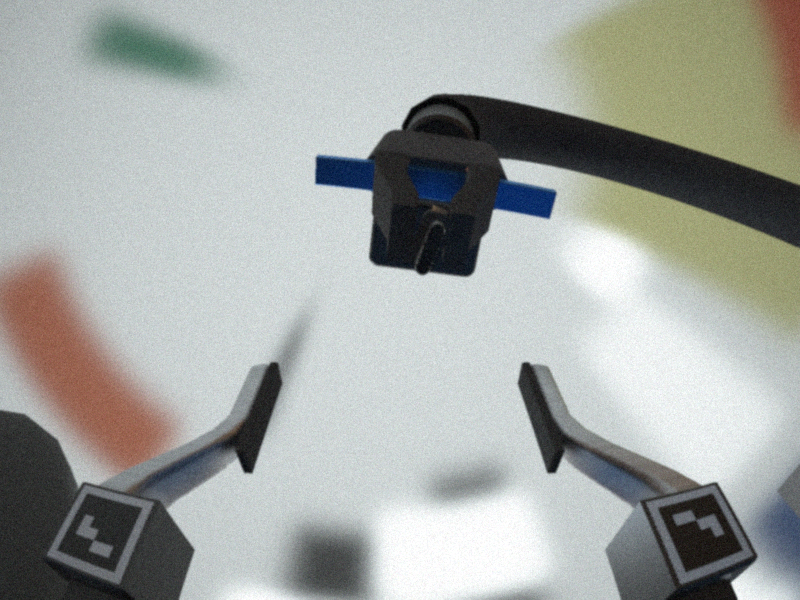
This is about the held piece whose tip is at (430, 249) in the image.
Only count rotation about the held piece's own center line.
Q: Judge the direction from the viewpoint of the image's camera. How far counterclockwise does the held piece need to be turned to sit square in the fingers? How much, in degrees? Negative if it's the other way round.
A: 12.9

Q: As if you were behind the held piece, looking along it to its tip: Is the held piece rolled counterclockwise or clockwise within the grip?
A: counterclockwise

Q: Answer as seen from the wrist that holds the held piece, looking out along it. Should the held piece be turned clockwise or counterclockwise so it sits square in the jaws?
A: clockwise

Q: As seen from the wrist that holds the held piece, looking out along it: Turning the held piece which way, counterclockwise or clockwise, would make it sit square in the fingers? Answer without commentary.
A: clockwise
